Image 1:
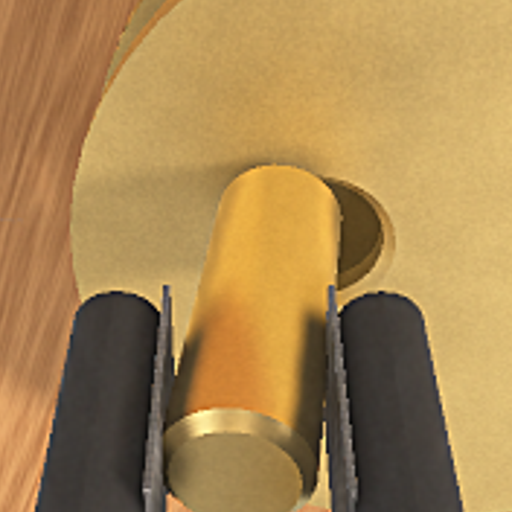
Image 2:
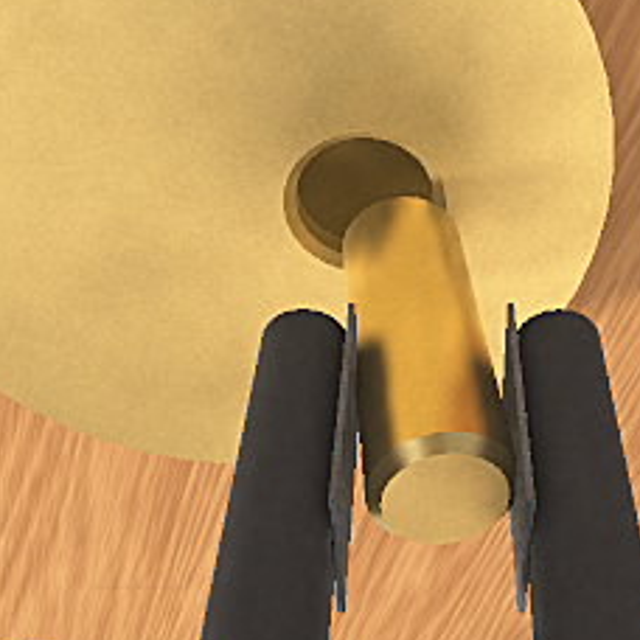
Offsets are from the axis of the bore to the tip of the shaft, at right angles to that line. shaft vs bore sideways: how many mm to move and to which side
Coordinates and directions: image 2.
6.3 mm, left
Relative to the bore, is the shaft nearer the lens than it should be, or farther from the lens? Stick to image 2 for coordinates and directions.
Farther
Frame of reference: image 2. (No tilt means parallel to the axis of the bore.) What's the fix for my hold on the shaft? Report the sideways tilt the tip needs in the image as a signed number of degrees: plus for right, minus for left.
4.2°
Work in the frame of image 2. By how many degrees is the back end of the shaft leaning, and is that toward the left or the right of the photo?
4.2°, toward the right.
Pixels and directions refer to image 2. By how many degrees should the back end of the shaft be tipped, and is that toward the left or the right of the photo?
4.2°, toward the left.
